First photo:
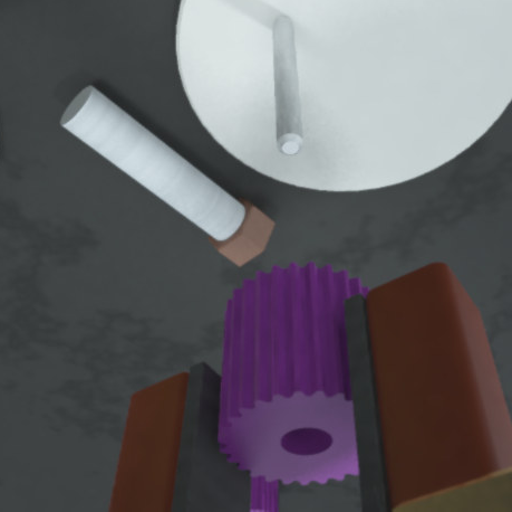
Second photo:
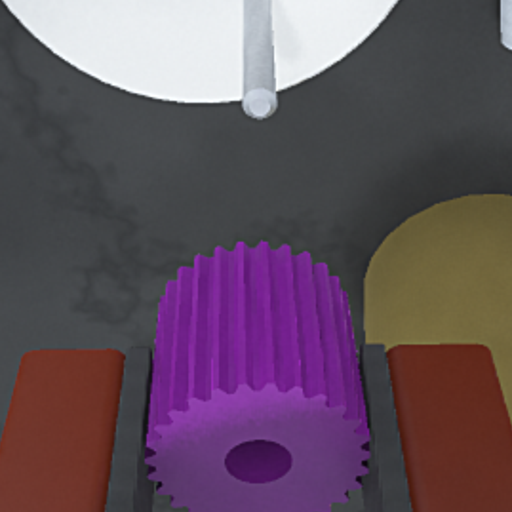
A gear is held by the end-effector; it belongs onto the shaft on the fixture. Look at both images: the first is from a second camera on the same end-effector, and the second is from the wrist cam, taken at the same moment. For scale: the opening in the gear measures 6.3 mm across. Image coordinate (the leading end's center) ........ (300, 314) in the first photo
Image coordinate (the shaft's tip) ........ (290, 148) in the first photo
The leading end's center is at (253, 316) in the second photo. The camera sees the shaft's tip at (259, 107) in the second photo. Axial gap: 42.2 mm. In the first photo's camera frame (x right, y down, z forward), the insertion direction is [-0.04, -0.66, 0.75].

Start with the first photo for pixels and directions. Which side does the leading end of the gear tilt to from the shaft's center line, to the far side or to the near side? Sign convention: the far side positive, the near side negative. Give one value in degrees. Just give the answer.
0

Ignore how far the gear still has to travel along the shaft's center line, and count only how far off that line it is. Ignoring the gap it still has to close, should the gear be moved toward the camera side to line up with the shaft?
No

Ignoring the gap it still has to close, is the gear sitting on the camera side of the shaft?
Yes

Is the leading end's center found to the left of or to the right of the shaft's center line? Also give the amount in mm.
0.0 mm

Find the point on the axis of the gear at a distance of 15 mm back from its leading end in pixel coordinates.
(305, 408)

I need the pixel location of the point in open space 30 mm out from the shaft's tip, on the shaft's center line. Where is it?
(297, 264)

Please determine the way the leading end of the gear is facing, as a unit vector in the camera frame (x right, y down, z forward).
[-0.02, -0.67, 0.74]

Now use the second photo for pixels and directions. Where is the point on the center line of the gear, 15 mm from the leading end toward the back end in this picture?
(257, 423)

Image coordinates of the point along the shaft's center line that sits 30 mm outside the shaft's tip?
(263, 231)

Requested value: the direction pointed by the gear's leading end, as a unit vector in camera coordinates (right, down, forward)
[-0.02, -0.58, 0.81]

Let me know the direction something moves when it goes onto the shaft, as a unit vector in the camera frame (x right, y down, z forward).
[0.00, -0.58, 0.81]

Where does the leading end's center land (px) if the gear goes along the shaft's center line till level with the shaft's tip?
(251, 121)

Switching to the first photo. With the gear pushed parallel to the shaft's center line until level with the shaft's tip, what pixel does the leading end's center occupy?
(289, 136)
